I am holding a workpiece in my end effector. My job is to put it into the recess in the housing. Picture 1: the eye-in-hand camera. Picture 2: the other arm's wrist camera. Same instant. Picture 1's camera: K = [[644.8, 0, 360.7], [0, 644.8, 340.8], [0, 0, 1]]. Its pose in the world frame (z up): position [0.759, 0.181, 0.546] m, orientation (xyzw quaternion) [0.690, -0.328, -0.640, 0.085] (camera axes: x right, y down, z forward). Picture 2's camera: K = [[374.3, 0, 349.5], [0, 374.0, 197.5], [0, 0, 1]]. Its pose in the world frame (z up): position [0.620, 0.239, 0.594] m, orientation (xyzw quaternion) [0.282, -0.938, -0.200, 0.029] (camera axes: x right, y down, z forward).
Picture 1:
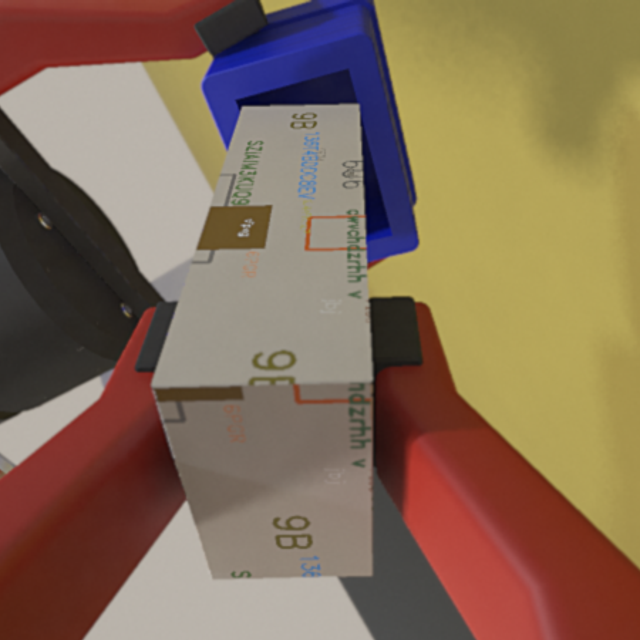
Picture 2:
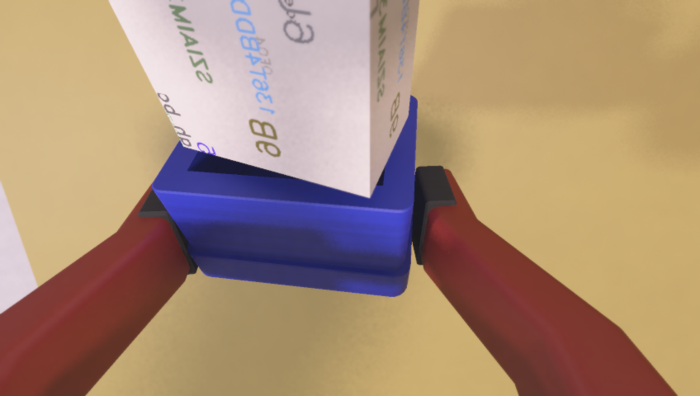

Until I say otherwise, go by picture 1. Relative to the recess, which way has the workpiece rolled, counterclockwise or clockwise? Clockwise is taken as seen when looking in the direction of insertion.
Clockwise
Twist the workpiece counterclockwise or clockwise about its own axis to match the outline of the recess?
Counterclockwise
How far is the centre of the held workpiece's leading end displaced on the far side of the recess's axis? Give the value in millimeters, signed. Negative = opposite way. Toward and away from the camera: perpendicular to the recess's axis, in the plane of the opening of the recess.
3.5
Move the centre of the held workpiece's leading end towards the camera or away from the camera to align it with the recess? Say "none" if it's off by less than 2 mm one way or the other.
Towards
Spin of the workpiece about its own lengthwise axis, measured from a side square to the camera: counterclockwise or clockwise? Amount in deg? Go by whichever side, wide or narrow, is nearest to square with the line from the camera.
Counterclockwise, 9°
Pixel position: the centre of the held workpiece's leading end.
[307, 194]
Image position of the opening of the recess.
[319, 172]
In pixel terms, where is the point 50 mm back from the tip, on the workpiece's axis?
[295, 320]
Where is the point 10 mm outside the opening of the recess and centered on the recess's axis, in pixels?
[318, 191]
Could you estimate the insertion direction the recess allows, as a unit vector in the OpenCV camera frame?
[-0.02, -0.65, 0.76]
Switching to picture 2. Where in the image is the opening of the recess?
[295, 137]
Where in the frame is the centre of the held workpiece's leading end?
[298, 131]
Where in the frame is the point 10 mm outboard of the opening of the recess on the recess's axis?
[289, 103]
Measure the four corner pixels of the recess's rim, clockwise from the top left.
[227, 99], [391, 107], [383, 185], [186, 170]
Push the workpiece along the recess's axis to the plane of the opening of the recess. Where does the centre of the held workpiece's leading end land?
[301, 148]
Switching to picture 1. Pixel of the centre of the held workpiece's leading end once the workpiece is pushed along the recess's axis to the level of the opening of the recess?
[308, 184]
